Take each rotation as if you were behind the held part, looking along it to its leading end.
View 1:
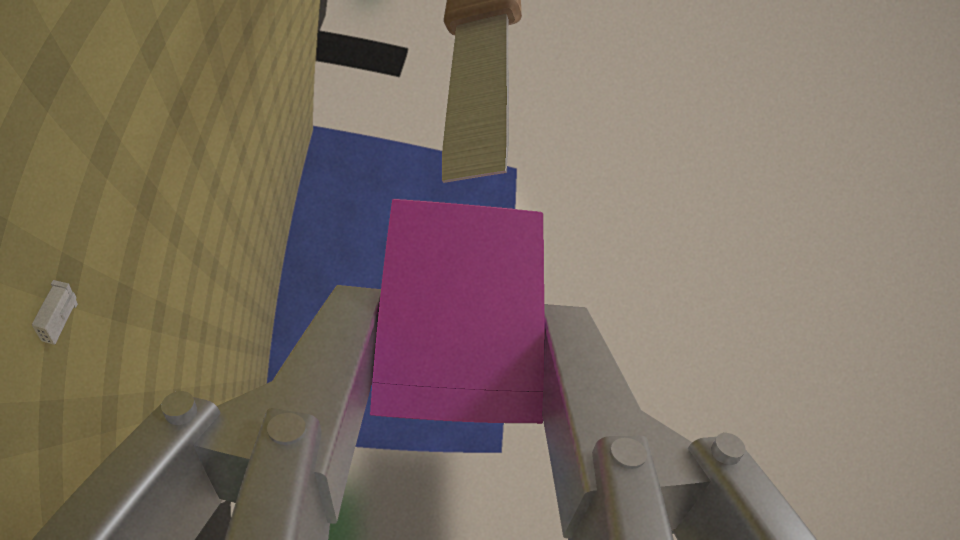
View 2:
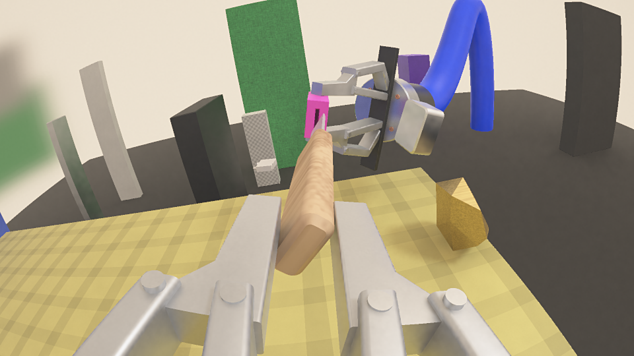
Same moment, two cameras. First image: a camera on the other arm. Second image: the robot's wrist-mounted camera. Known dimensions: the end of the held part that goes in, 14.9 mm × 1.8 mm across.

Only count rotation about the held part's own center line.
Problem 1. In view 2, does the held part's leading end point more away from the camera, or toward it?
Away
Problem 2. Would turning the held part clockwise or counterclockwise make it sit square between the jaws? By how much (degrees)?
Counterclockwise, 25.8°
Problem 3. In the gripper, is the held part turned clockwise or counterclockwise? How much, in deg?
Clockwise, 25.8°
